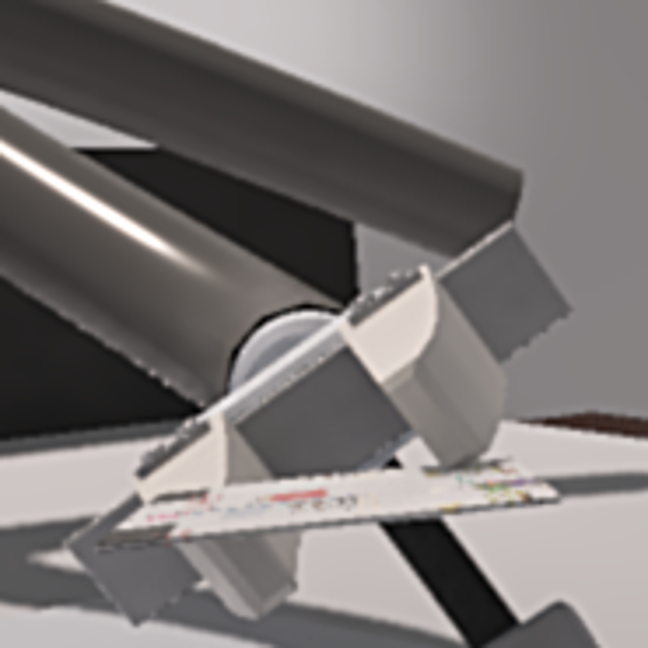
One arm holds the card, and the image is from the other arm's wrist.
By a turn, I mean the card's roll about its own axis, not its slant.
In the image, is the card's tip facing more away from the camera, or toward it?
Toward
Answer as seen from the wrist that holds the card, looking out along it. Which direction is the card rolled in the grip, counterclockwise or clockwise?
Counterclockwise
